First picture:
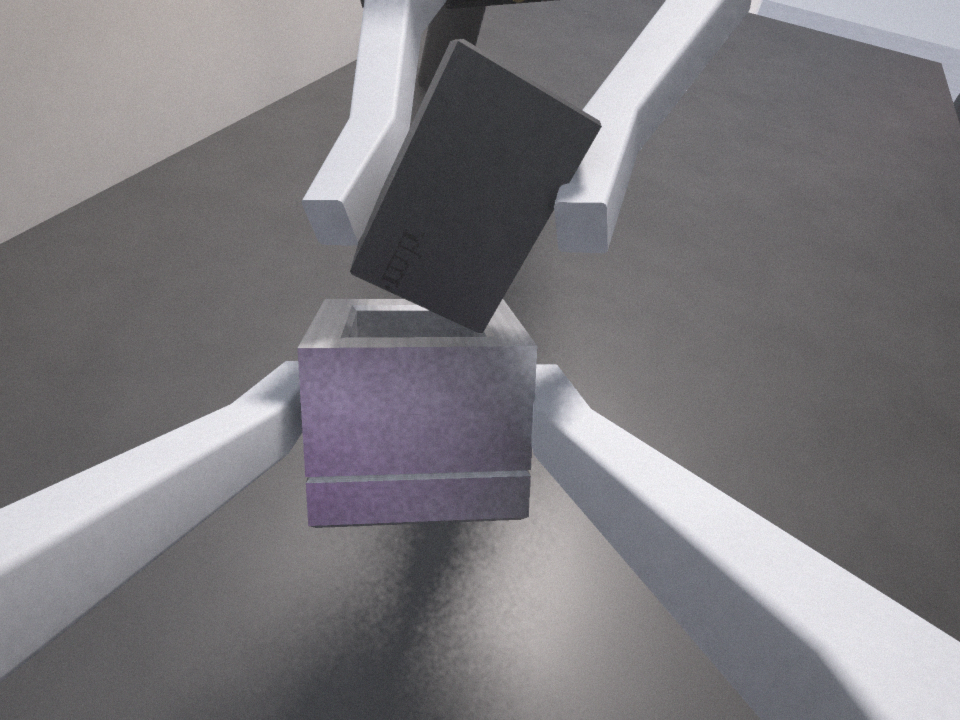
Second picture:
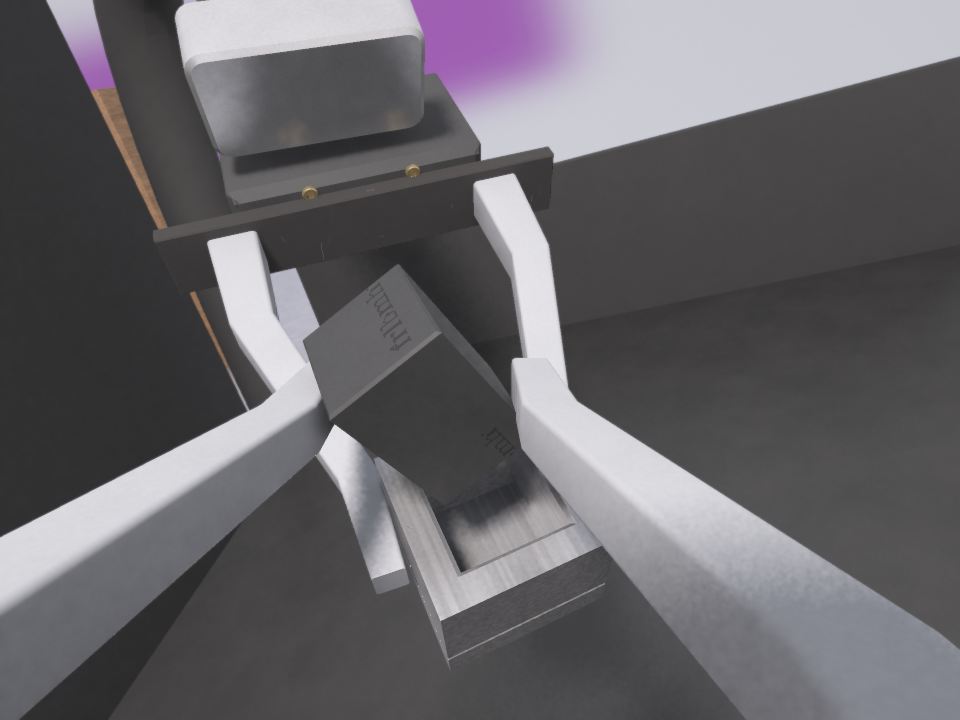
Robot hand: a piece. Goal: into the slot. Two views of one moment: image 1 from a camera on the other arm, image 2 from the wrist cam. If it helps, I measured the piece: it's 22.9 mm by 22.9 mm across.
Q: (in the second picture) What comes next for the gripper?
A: Tilt the piece's rear end 28° to the right, pivoting on its leading end. Move the piece 3.8 mm to the right and 9.8 mm toward the viewer. Then push it straight in.
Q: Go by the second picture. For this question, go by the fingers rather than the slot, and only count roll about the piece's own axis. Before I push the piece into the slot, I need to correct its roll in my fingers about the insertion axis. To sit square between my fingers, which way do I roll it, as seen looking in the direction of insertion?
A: Clockwise
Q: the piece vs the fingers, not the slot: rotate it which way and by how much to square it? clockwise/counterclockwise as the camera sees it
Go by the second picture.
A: clockwise, 25°
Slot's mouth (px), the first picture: (417, 319)
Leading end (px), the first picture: (417, 281)
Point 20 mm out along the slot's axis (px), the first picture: (416, 212)
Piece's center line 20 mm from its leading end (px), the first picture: (471, 175)
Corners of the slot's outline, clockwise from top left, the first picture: (356, 305), (474, 305), (488, 335), (347, 336)
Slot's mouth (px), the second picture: (490, 496)
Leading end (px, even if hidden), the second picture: (469, 433)
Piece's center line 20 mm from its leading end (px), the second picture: (417, 384)
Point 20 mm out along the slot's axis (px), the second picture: (489, 442)
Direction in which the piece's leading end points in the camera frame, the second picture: [0.48, 0.54, 0.69]
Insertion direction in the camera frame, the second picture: [0.02, 0.65, 0.76]
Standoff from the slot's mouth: 9.1 mm
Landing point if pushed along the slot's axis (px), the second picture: (471, 457)
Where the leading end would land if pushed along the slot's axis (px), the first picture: (417, 333)
